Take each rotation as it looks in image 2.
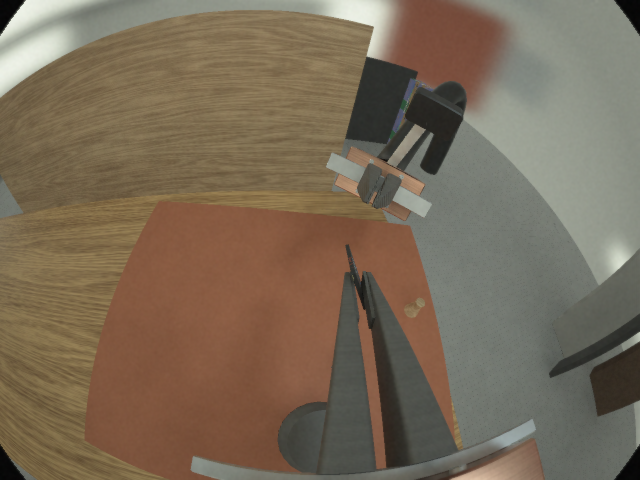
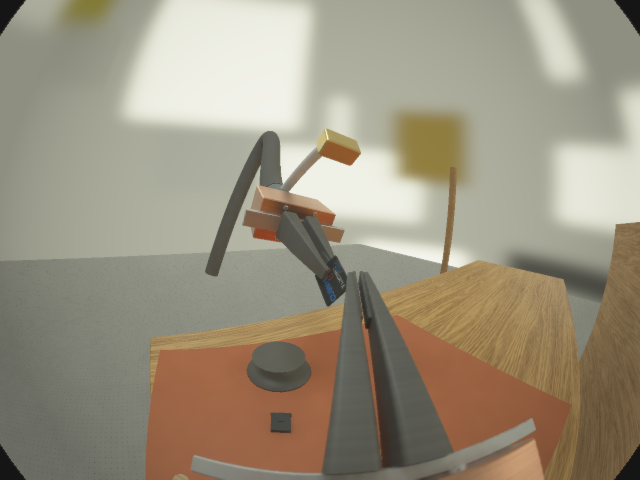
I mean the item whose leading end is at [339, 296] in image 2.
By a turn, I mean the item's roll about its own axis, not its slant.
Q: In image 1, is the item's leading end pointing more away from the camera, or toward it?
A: Away
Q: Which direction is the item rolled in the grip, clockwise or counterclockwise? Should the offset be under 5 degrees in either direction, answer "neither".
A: Clockwise
